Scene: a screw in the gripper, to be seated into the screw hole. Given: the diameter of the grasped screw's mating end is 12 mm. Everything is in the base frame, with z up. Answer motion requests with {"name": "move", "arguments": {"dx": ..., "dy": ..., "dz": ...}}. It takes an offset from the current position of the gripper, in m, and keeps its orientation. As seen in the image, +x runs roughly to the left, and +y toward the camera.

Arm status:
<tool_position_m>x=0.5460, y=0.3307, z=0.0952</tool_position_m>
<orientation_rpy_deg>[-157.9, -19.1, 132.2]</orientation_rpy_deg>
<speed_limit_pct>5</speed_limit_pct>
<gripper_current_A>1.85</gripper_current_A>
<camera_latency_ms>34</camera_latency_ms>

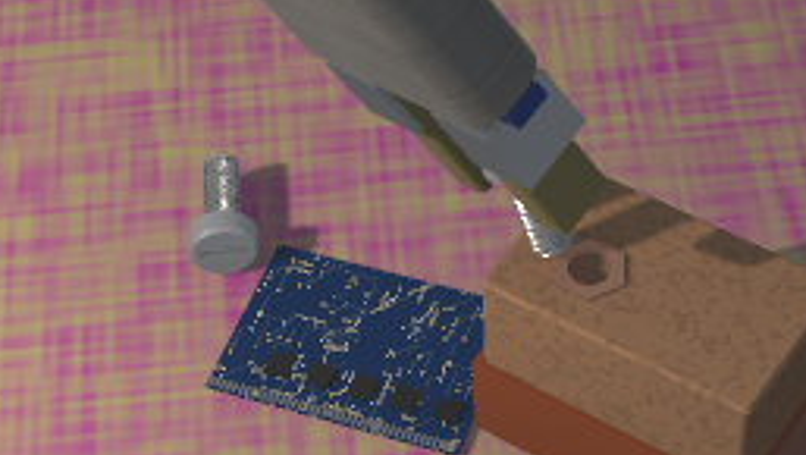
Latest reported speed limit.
5%
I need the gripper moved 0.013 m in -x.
{"name": "move", "arguments": {"dx": -0.0130, "dy": 0.0000, "dz": 0.0000}}
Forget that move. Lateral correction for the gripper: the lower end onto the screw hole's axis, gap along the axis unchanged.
{"name": "move", "arguments": {"dx": -0.0102, "dy": 0.0057, "dz": 0.0000}}
